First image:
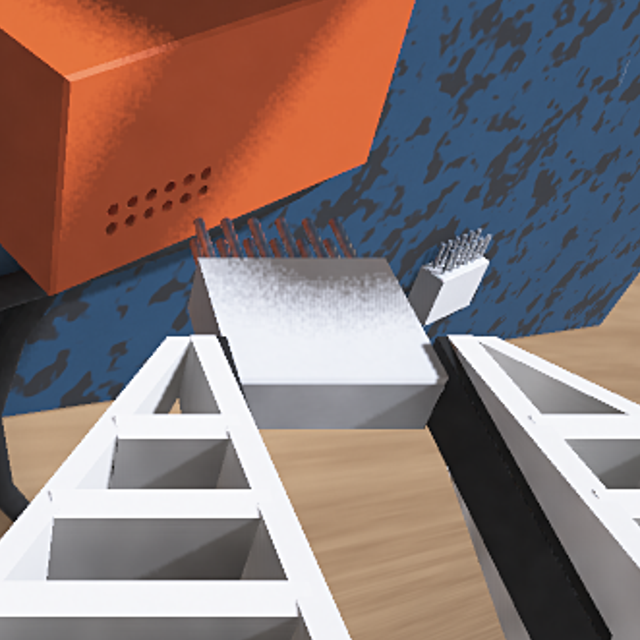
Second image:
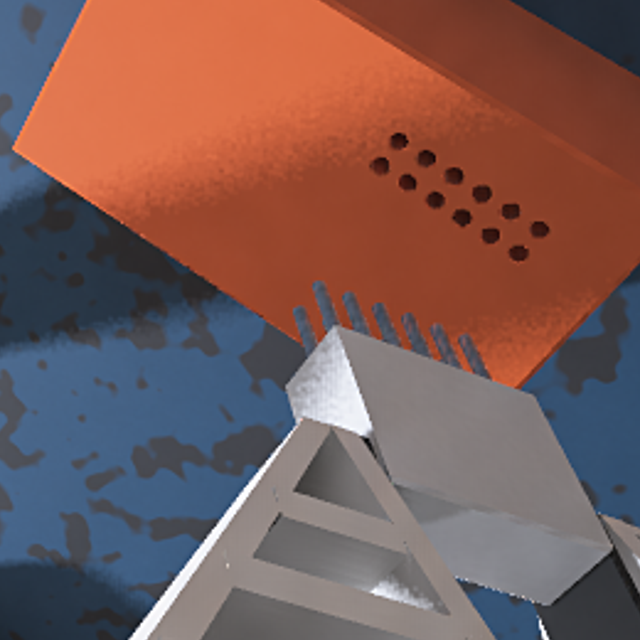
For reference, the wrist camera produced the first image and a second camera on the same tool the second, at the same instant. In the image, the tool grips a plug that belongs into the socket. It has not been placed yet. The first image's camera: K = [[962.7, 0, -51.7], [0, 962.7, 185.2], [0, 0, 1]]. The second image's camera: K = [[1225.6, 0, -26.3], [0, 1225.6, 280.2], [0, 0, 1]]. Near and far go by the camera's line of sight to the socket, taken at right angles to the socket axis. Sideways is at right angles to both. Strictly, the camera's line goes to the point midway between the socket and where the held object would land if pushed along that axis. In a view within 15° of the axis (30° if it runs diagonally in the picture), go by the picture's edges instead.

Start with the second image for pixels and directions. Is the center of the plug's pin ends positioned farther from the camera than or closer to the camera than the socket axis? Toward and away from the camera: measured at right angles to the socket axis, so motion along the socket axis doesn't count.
Farther

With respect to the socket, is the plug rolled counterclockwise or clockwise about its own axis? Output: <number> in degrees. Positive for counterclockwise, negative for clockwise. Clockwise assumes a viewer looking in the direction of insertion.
-1

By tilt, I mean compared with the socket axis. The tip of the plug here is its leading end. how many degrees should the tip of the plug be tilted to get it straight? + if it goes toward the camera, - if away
-7°

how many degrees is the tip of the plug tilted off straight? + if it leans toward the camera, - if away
+7°

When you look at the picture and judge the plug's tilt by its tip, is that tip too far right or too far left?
The tip is too far left.

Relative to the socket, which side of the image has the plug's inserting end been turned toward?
Left
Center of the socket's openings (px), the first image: [160, 200]
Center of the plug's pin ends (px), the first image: [263, 231]
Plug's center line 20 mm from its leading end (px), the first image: [329, 398]
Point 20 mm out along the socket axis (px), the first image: [297, 313]
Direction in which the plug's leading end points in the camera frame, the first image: [0.00, -0.61, 0.79]
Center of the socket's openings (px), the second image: [458, 197]
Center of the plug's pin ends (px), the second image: [382, 325]
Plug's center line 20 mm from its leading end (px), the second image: [469, 536]
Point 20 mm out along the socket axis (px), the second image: [415, 299]
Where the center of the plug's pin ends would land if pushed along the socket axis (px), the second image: [416, 252]
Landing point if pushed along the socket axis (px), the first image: [166, 156]
